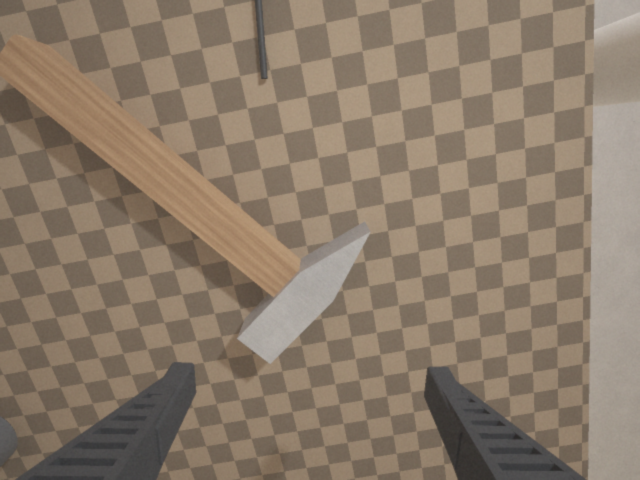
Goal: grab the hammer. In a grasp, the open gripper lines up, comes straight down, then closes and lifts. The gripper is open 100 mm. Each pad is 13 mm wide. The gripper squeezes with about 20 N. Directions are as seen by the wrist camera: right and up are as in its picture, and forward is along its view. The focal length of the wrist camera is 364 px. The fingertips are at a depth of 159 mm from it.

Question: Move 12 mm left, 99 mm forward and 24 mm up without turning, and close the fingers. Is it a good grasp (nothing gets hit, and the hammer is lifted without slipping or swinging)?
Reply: Yes.

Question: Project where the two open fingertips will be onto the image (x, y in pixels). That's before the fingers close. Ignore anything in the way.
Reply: (226, 291) and (367, 294)
